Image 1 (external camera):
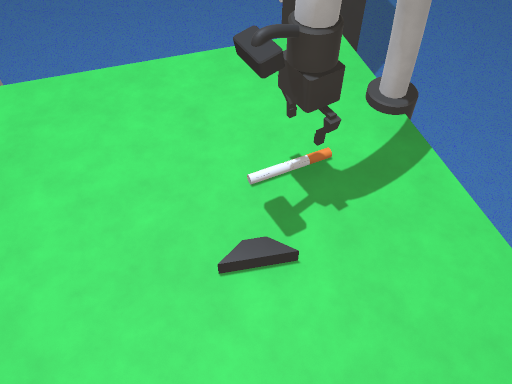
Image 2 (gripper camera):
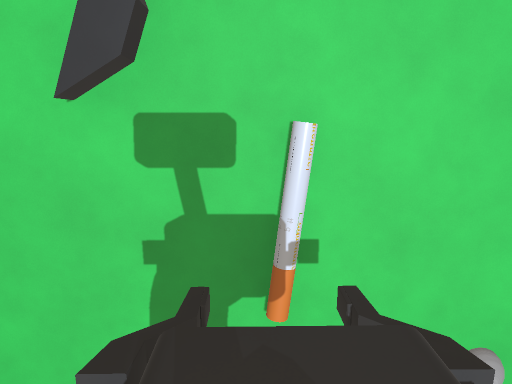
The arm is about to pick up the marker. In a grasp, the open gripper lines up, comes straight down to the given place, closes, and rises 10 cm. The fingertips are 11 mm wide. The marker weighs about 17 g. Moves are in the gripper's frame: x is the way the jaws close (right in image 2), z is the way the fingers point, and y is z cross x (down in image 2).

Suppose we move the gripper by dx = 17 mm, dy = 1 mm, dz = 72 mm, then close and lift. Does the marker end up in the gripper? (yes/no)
no

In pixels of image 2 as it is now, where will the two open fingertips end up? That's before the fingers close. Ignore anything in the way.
[248, 242] and [335, 242]

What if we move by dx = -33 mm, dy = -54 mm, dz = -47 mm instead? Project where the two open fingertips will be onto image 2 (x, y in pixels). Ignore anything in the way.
[66, 209] and [271, 208]

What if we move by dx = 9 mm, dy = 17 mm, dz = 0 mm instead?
[230, 331] and [354, 329]
